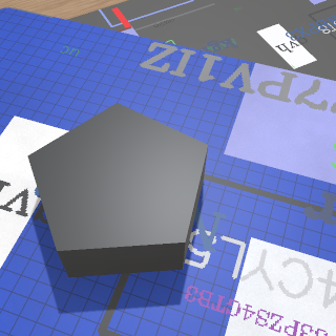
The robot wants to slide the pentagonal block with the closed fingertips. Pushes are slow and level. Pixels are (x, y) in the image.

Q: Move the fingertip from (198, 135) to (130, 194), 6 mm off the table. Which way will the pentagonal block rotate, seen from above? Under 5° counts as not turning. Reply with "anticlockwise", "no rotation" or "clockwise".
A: no rotation
